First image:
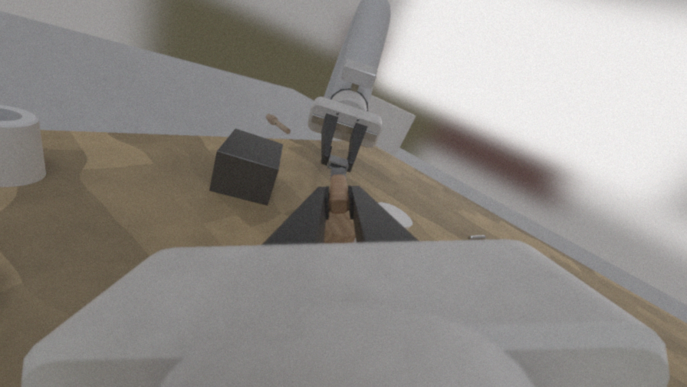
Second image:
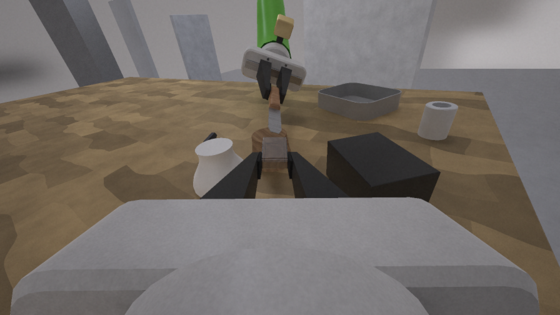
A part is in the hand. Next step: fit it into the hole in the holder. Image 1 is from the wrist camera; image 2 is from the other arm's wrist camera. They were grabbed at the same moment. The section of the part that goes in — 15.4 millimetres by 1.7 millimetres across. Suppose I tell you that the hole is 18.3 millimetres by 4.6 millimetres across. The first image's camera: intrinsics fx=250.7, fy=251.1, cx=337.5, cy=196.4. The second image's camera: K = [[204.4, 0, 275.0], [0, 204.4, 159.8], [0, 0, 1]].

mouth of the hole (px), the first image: [337, 166]
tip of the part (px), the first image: [338, 168]
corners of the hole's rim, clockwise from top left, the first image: [330, 162], [345, 167], [344, 171], [329, 166]
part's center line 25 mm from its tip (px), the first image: [338, 173]
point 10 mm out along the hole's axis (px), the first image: [337, 168]
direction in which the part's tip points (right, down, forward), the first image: [0.00, -0.32, 0.95]
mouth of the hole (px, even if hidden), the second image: [274, 141]
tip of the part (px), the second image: [274, 132]
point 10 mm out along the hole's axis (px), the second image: [274, 135]
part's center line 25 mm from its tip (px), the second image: [274, 121]
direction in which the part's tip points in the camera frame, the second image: [0.01, 0.64, -0.77]
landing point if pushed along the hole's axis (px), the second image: [274, 139]
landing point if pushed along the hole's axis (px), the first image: [338, 165]

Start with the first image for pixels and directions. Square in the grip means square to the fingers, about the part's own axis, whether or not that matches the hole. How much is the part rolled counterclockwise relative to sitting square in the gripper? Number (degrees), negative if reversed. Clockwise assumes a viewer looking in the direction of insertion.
0

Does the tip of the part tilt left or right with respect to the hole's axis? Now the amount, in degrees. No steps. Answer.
0 degrees

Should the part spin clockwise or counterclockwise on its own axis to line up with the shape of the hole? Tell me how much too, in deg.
18 degrees clockwise

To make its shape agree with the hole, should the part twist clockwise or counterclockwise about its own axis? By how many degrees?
18 degrees clockwise
